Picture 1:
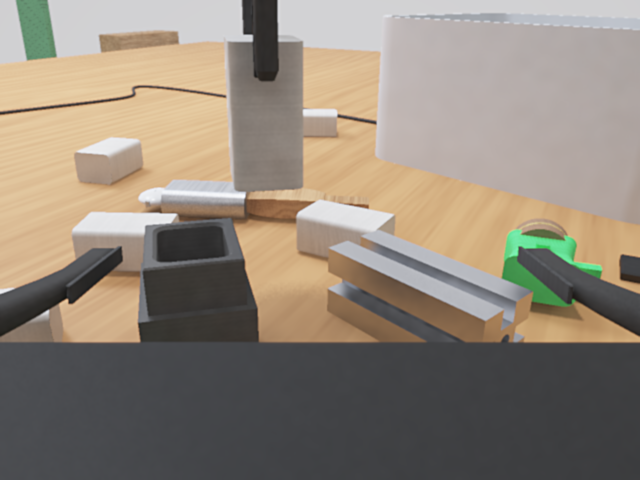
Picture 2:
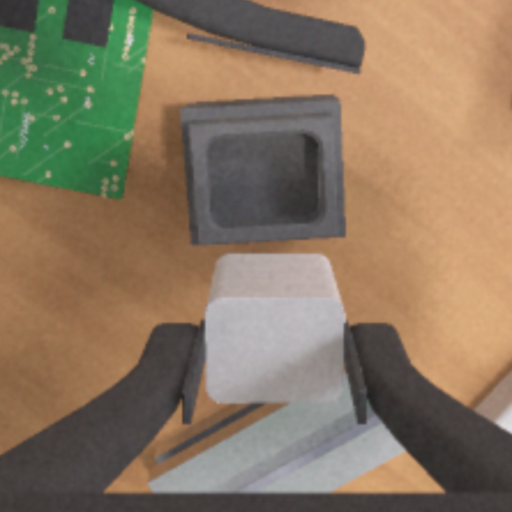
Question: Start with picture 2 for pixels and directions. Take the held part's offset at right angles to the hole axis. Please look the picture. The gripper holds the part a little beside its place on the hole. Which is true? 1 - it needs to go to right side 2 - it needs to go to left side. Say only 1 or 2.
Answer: 2
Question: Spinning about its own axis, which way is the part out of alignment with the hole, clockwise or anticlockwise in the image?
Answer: It's out clockwise.
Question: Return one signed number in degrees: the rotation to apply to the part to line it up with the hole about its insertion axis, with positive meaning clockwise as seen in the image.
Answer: -3.3
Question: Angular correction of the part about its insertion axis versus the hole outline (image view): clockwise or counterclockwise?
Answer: counterclockwise
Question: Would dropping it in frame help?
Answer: No
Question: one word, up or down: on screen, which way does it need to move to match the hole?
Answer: up
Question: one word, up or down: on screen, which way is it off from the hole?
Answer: down
